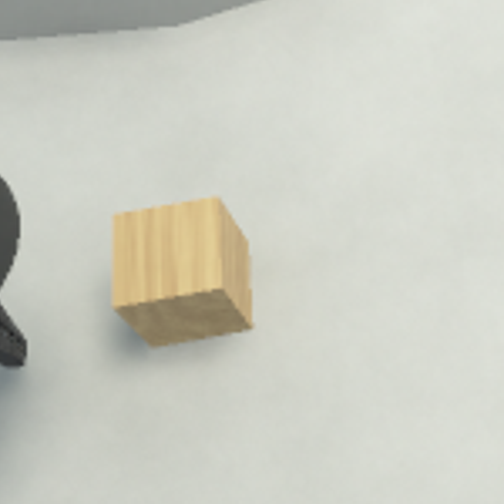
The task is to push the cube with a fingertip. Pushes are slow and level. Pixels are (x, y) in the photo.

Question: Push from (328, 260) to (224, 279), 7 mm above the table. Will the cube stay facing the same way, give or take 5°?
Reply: Yes

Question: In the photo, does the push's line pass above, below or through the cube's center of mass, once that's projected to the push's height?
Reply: Through it

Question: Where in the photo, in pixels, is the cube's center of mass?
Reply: (184, 273)

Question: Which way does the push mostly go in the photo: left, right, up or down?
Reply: left
